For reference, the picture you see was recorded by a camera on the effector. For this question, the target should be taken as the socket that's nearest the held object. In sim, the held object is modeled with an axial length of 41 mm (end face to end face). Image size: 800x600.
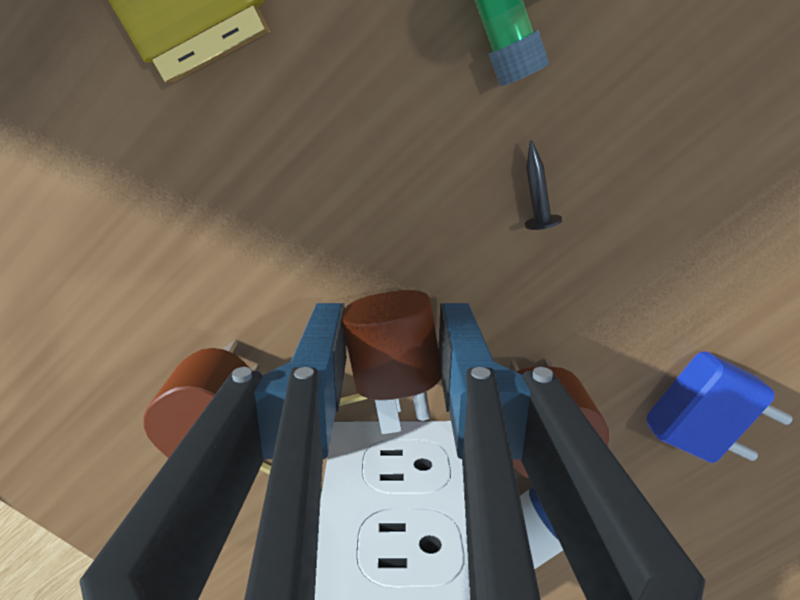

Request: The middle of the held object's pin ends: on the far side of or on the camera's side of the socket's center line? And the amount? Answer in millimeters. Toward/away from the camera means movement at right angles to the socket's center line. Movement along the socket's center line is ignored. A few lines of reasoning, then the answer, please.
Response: Tip at (406, 419), socket at (406, 464)
Gap along the axis ≈ 18.1 mm
Pushed straight in, it lands at (406, 462)
Its miss has a component of 2.0 px away from the camera
Scale that way ≈ 1.91 px/mm
Offset = 2.0 / 1.91 = 1.0 mm
=> far side, 1.0 mm

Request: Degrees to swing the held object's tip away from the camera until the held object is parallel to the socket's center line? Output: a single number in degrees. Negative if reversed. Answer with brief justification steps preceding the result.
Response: If it were straight, the held object would be seen about 55° from end-on
It's seen about 60° from end-on
Its rear end leans 60 - 55 = 5° away from the camera, so its tip points towards the camera
=> +5

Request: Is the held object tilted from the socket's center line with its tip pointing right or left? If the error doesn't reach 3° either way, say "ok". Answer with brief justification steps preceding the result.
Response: Tip at (406, 419)
30 mm back along its center line: (391, 338)
If it were straight, that would be at (407, 341)
The difference has a component of 16.0 px left
At about 3.12 px/mm, that's 16.0 / 3.12 = 5.1 mm
Its rear end leans asin(5.1 / 30) = 10° that way, so its tip points right
=> right

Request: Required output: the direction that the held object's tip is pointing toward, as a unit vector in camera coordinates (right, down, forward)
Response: [0.17, 0.94, 0.30]

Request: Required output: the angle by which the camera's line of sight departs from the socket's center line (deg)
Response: 50°

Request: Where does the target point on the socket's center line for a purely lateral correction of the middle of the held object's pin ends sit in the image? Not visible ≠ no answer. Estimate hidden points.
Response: (406, 421)
